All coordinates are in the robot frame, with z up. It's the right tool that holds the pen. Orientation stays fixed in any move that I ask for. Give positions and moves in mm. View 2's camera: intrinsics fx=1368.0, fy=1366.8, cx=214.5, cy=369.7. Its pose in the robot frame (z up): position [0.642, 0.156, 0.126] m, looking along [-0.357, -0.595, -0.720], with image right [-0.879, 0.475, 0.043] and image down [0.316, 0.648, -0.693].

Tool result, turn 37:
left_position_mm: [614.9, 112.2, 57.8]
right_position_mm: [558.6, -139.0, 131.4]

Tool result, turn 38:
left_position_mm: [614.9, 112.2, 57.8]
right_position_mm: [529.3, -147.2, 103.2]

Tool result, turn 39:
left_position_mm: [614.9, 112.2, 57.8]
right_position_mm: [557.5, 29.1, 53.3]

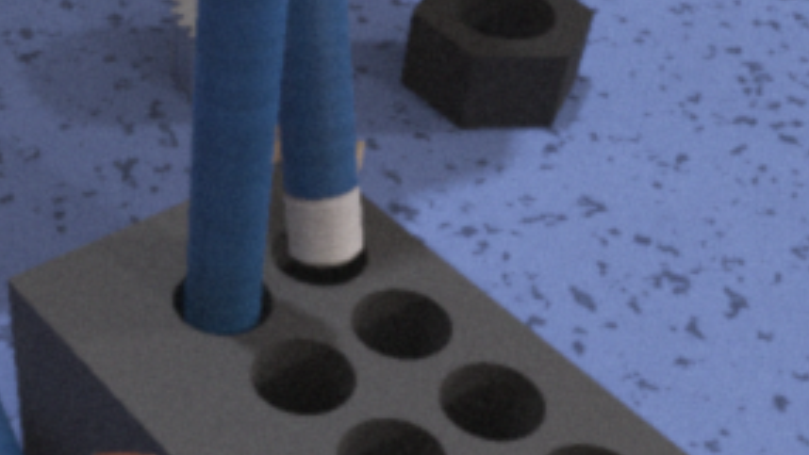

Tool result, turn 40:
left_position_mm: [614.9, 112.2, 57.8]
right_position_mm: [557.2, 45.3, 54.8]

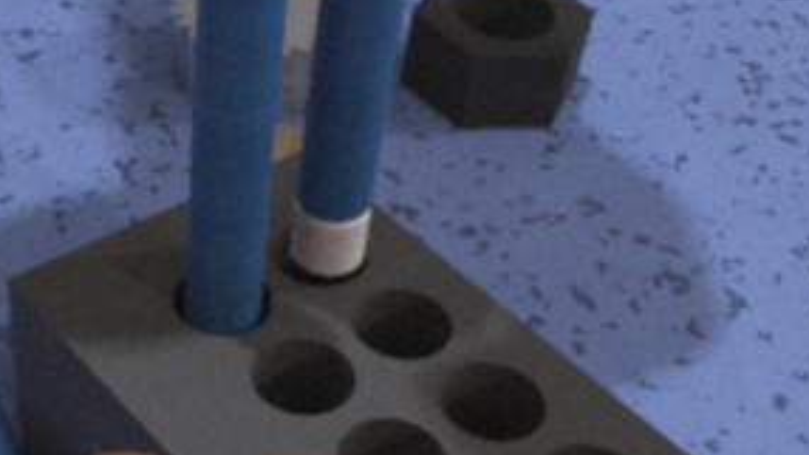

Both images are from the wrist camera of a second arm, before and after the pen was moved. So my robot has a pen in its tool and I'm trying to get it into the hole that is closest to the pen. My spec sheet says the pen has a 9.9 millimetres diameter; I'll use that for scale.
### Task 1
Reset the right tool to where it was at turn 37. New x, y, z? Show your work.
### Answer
Now at [557.2, 45.3, 54.8]
Move by [1.4, -184.3, 76.6]
x: 557.2 + 1.4 = 558.6
y: 45.3 - 184.3 = -139.0
z: 54.8 + 76.6 = 131.4
So: [558.6, -139.0, 131.4]
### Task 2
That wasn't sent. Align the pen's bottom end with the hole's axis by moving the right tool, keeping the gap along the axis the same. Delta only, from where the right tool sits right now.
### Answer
[-0.1, -1.7, 0.0]
